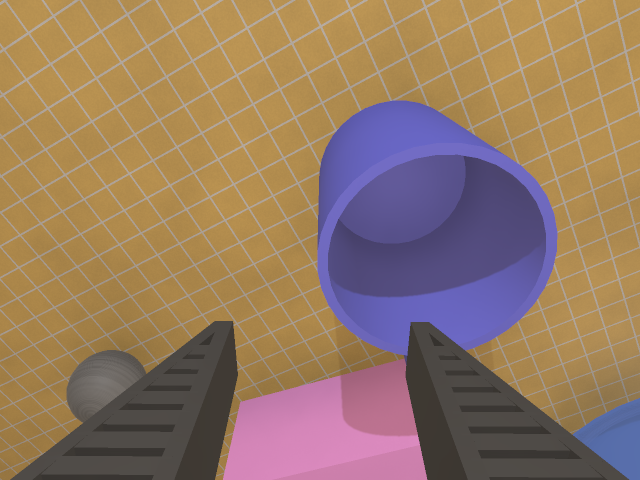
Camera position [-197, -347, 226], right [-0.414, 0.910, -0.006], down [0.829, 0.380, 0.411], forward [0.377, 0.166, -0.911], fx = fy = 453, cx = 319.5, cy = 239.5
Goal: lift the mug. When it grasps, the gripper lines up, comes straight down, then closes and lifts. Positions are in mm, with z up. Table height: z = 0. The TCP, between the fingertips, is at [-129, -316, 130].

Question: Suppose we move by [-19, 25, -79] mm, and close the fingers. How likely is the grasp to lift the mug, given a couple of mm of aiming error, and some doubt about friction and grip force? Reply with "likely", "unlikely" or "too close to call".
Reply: unlikely

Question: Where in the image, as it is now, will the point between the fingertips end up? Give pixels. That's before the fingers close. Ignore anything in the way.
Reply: [397, 214]

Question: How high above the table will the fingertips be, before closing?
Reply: 51 mm

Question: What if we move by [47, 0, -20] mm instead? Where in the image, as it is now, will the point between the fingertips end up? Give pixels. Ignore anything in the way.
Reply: [264, 414]

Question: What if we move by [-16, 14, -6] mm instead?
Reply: [393, 308]

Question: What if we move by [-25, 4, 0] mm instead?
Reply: [379, 279]
